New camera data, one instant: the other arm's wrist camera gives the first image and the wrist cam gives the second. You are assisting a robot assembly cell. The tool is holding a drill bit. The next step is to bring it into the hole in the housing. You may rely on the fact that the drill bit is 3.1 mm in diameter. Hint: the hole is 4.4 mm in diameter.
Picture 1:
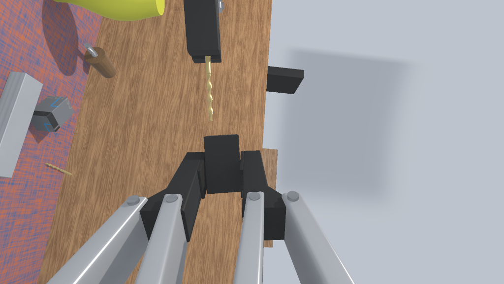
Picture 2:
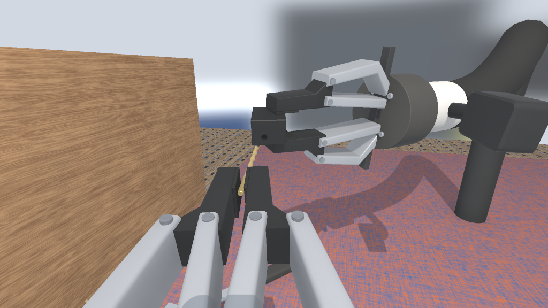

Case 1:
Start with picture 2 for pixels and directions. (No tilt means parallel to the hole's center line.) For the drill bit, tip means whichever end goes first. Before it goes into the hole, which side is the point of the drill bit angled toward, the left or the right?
It's angled toward the right.
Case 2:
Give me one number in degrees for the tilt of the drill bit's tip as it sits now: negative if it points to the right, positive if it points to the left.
-6°
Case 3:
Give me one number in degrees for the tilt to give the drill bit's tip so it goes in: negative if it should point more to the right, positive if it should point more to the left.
+6°
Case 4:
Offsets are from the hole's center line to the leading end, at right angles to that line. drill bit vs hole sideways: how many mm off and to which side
4 mm, left
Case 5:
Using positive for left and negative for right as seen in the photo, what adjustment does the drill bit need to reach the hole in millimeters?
-4 mm
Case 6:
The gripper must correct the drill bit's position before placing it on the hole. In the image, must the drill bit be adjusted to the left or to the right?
To the right
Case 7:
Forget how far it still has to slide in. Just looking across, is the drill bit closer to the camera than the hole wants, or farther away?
farther away
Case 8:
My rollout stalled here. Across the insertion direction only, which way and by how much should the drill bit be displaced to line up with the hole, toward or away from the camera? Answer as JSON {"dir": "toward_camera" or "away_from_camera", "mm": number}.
{"dir": "toward_camera", "mm": 4}
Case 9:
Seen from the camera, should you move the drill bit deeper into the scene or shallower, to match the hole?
Shallower
